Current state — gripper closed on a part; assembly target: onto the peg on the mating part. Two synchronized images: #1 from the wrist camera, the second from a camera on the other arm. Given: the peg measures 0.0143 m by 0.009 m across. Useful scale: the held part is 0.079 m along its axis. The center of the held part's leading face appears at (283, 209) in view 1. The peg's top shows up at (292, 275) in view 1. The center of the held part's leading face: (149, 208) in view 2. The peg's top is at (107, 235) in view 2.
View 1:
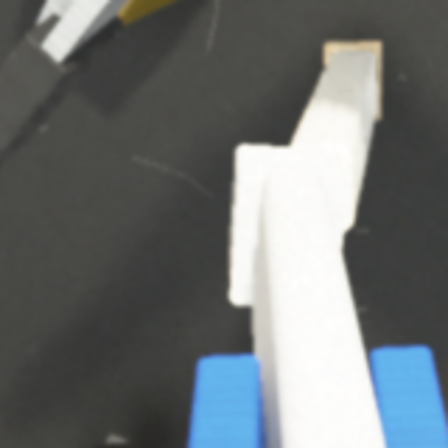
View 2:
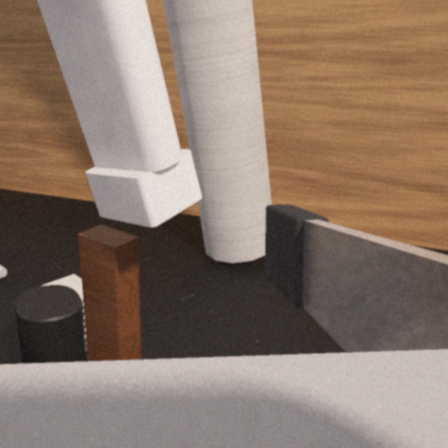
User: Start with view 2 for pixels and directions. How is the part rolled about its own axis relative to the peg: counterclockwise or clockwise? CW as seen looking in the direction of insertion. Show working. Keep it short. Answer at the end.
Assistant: Across its leading end, its midline runs from (124, 222) to (173, 194)
Matched to the peg, that would run from (127, 223) to (170, 193)
So it's rolled about 8° clockwise
=> clockwise
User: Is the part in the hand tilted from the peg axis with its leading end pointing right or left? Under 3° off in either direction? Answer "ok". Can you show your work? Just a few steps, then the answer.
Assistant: Leading end at (149, 208)
30 mm back along its center line: (113, 85)
If it were straight, that would be at (147, 79)
The difference has a component of 34.1 px left
At about 4.56 px/mm, that's 34.1 / 4.56 = 7.5 mm
Its tail end leans asin(7.5 / 30) = 14° that way, so its leading end points right
=> right
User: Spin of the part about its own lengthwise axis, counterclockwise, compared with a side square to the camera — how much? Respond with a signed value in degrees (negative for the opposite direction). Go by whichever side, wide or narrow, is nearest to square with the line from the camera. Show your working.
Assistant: Across its leading end, its midline runs from (124, 222) to (173, 194)
Square to the camera, that would run from (117, 217) to (182, 198)
So it's rolled about 35° counterclockwise
=> 35
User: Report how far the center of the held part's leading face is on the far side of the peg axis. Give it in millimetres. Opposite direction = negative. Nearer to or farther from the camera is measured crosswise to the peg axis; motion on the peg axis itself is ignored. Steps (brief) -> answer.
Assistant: View 2: leading end at (149, 208), peg at (107, 235)
View 1: leading end at (283, 209), peg at (292, 275)
Let g be the gap along the axis, d the offset away from view 2's camera, and s the offset to the right in view 2
s ≈ 11.0 mm
In view 2 it looks 6.1 mm out along the axis: 0.92 g + 0.39 d - 0.02 s = 6.1
In view 1 it looks -9.6 mm out along the axis: 0.37 g + 0.83 d - 0.42 s = -9.6
Solving: g = 11.6 mm, d = -11.2 mm
=> -11.2
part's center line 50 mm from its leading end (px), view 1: (306, 396)
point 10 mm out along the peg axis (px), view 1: (286, 296)
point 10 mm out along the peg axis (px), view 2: (105, 200)
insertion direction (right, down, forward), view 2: [0.03, 0.91, 0.42]
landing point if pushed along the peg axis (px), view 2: (150, 251)
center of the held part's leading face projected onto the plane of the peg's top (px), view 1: (291, 188)
